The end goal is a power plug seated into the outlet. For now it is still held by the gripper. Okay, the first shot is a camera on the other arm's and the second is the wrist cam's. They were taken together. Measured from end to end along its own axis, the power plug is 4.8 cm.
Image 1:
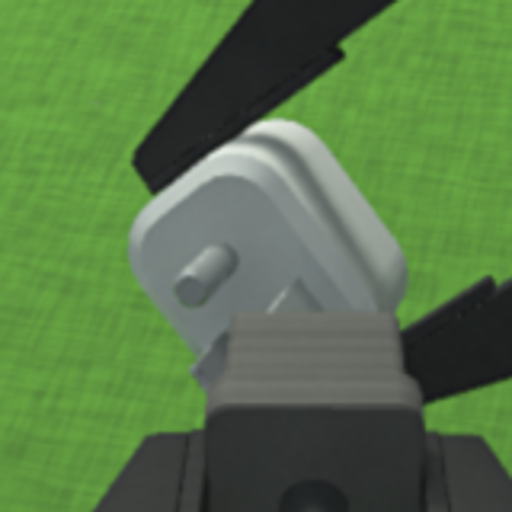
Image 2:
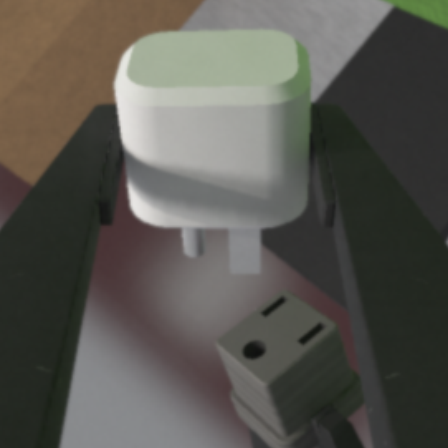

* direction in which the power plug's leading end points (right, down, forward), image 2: [0.07, 0.81, 0.58]
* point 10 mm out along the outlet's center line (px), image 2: x=263, y=300
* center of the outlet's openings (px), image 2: x=274, y=333
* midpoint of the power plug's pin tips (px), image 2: x=222, y=251
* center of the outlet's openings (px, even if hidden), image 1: x=314, y=393
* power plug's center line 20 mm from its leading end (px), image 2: x=218, y=178
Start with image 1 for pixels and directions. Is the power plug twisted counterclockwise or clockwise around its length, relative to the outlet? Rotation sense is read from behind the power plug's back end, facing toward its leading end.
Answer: clockwise
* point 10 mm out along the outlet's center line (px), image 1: x=314, y=353
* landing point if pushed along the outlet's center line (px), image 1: x=211, y=395
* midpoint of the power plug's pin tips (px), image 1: x=219, y=328
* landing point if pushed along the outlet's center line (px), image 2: x=243, y=307
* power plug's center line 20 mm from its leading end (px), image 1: x=256, y=286
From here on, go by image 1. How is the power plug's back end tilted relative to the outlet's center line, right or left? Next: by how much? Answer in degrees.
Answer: 12 degrees right
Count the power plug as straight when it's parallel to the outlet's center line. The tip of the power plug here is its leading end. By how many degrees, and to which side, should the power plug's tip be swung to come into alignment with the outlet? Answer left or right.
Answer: 12 degrees, right
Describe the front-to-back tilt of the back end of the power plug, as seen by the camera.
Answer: Leaning away from the camera
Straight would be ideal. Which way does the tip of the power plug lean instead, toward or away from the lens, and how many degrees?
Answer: Toward the lens, 9°
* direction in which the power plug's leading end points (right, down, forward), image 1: [-0.22, 0.37, -0.90]
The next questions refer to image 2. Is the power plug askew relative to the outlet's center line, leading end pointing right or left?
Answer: left
